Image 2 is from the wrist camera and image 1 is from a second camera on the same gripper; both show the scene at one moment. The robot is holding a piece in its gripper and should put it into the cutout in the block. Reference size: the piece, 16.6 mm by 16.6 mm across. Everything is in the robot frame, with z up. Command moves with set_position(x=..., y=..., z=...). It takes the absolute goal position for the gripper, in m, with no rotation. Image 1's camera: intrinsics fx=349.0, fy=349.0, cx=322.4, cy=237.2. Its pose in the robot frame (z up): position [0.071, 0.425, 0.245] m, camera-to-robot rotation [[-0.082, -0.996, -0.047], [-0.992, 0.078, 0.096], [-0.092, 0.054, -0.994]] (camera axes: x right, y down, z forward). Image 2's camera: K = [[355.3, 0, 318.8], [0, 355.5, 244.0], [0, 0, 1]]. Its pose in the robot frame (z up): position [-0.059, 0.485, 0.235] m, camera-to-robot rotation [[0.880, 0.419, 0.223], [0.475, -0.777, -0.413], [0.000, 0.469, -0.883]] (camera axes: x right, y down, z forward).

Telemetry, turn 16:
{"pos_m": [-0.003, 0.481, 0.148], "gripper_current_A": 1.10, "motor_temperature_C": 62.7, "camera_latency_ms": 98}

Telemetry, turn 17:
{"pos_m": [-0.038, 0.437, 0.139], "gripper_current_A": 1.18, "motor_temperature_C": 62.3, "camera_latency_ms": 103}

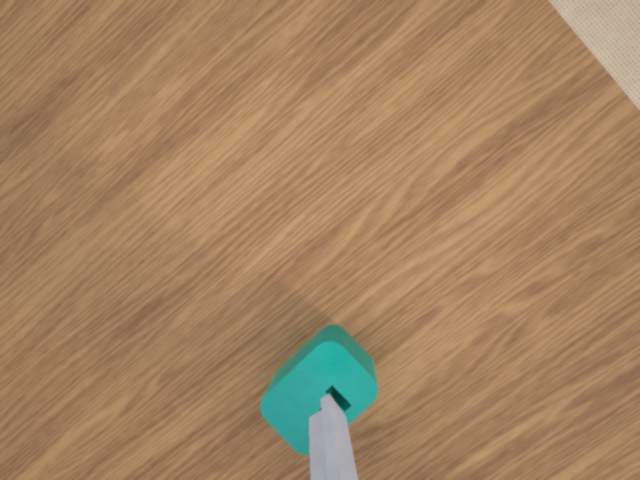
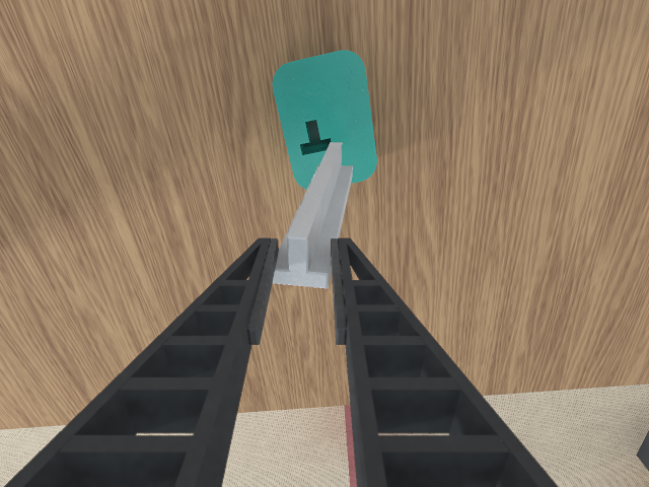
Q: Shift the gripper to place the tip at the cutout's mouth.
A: set_position(x=-0.050, y=0.436, z=0.109)
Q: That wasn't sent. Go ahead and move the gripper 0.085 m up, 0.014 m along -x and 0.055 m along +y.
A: set_position(x=-0.052, y=0.492, z=0.224)
